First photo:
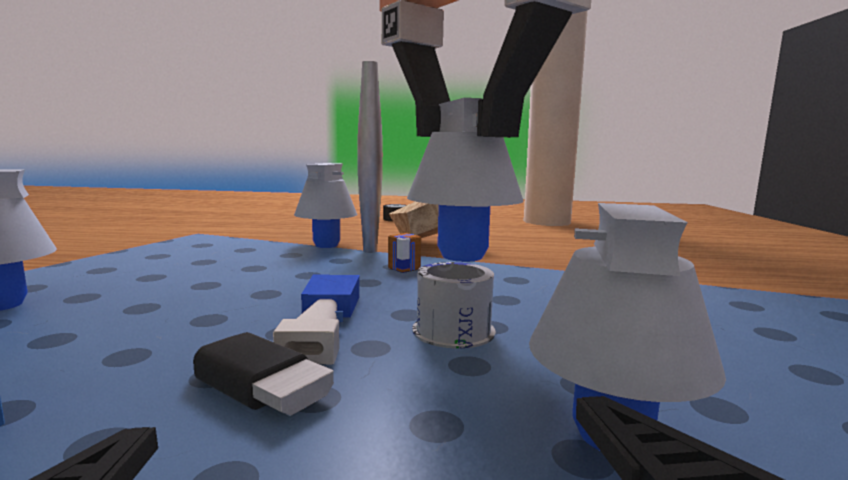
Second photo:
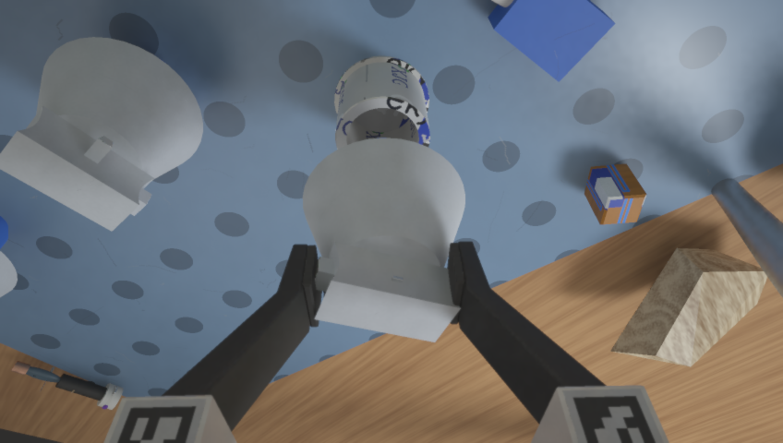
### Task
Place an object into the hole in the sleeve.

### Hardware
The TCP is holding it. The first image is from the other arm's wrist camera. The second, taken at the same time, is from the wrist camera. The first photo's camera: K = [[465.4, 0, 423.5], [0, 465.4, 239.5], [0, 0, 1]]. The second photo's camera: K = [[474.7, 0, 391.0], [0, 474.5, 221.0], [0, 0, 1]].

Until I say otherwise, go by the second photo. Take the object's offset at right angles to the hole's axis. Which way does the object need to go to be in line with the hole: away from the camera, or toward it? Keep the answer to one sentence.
It needs to go toward the camera.
